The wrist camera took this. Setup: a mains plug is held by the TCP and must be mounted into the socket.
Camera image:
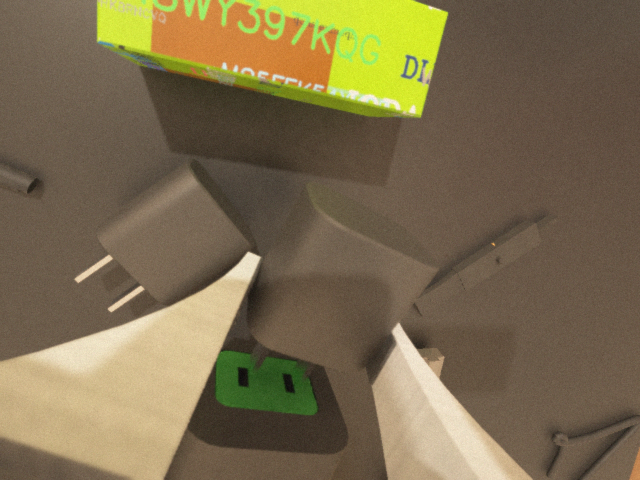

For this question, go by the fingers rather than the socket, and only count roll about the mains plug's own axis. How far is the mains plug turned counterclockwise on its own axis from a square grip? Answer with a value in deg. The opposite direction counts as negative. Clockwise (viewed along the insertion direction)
11

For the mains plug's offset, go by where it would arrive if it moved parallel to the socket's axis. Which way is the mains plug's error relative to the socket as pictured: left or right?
Right

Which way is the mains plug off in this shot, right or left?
It's off to the right.

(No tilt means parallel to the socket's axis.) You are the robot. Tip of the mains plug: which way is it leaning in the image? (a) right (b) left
b

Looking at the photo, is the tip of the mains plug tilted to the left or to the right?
To the left.

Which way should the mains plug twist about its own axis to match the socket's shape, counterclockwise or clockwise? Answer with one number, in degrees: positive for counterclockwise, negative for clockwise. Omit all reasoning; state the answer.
2

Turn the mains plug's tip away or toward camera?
toward

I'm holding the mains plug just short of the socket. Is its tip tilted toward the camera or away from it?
Away from the camera.

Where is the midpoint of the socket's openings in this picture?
(266, 379)

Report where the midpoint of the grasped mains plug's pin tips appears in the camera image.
(274, 373)

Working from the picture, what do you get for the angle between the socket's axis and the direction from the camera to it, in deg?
54

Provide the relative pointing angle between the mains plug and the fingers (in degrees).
84

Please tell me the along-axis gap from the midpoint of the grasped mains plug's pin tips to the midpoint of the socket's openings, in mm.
3.7

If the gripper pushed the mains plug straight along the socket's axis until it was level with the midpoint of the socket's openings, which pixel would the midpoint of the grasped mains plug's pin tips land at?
(269, 384)
